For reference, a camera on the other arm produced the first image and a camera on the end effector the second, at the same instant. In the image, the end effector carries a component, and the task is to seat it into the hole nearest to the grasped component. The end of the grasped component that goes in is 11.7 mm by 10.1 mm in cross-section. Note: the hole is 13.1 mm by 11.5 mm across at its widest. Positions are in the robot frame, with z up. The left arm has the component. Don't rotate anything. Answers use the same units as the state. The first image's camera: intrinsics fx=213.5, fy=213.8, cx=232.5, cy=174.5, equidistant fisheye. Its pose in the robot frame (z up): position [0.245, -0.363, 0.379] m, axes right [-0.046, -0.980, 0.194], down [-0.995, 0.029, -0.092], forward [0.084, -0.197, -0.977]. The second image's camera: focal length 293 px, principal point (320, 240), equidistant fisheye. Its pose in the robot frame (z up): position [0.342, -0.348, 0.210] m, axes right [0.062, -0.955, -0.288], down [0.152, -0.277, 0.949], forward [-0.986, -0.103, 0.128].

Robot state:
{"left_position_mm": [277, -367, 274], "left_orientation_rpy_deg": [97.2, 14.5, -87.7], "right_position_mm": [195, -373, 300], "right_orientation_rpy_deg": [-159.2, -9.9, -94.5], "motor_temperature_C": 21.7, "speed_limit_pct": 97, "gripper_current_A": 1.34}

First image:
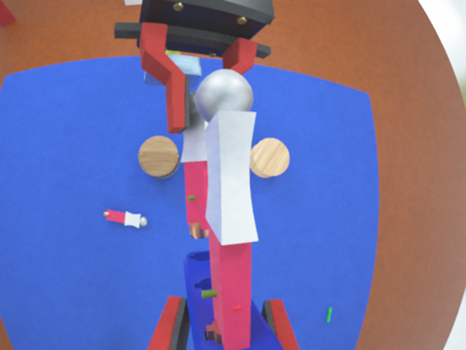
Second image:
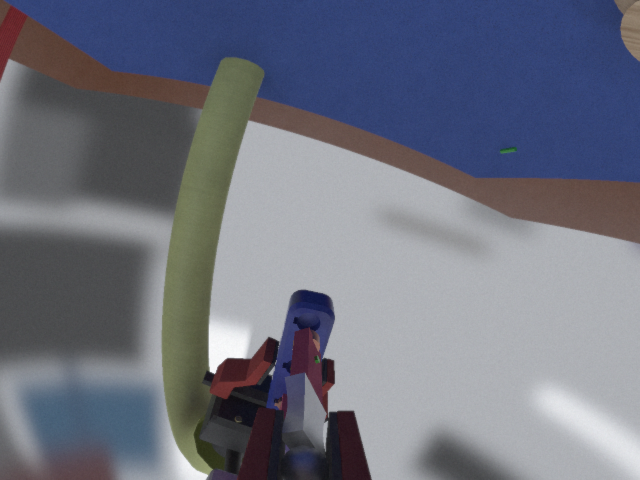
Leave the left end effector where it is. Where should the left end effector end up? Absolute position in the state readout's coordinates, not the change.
[277, -367, 274]
